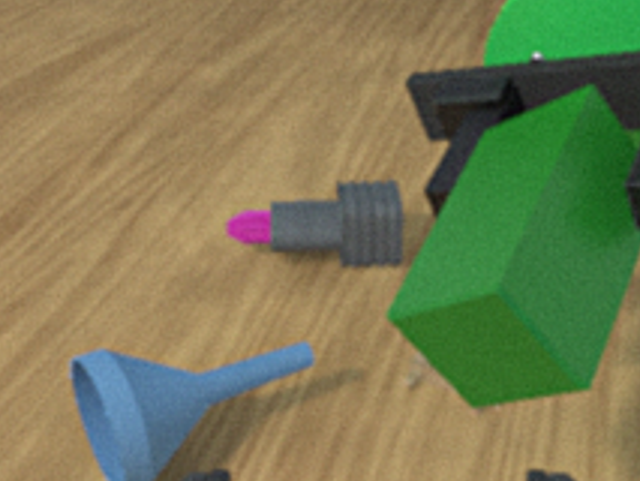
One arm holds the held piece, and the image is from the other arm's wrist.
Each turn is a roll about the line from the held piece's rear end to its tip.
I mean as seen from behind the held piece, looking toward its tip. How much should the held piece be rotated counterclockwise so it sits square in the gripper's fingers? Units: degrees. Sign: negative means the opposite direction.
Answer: 20

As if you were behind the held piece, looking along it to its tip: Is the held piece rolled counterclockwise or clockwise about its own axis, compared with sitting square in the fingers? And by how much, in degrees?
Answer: 20° clockwise

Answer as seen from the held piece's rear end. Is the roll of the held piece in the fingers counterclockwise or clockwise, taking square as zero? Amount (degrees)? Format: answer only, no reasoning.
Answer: 20° clockwise

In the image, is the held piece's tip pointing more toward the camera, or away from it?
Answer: Toward

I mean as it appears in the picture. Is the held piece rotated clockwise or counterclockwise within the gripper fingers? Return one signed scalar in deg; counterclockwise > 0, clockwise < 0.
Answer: 20
